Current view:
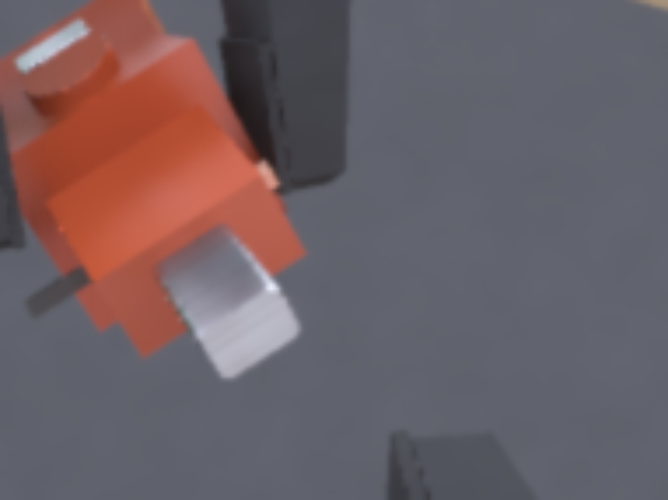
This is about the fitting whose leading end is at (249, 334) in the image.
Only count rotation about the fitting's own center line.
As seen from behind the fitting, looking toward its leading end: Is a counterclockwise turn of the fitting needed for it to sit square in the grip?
Yes

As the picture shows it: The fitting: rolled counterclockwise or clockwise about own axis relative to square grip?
Counterclockwise

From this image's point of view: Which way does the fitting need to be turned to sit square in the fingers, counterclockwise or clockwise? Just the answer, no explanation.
Clockwise

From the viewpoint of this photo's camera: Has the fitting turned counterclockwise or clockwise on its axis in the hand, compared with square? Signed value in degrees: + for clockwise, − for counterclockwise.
-23
